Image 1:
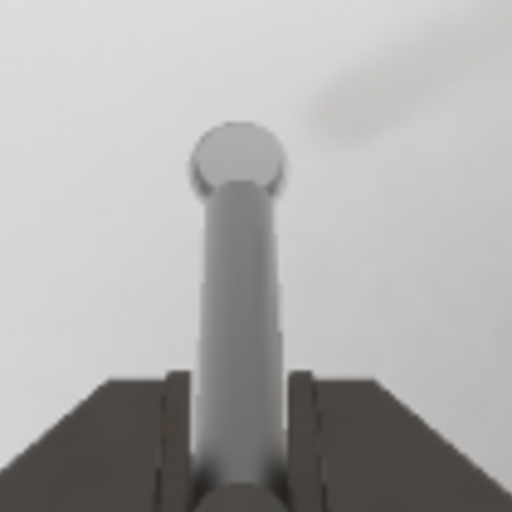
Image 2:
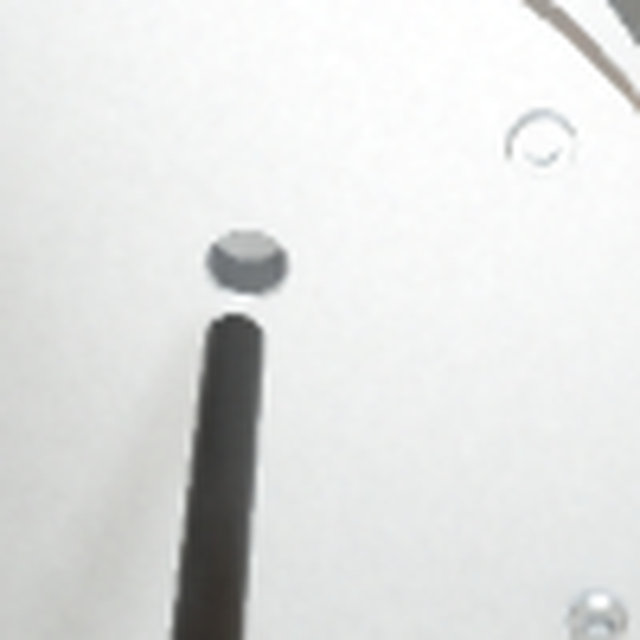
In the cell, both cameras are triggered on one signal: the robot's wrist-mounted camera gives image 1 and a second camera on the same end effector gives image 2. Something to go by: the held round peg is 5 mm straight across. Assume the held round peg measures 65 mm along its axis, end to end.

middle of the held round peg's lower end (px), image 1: [239, 214]
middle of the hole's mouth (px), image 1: [238, 170]
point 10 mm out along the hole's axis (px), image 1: [239, 202]
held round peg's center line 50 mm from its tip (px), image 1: [240, 436]
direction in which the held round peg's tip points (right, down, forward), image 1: [0.00, -0.27, 0.96]
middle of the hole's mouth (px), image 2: [247, 266]
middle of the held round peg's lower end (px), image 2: [235, 339]
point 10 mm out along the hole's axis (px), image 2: [240, 335]
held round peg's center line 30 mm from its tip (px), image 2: [211, 600]
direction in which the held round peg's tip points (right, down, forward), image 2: [0.00, -0.46, 0.89]
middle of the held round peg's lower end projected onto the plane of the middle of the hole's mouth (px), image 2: [242, 261]
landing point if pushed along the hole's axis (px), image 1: [239, 178]

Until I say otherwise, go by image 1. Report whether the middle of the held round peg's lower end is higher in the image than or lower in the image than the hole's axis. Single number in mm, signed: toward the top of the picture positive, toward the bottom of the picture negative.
-0.6
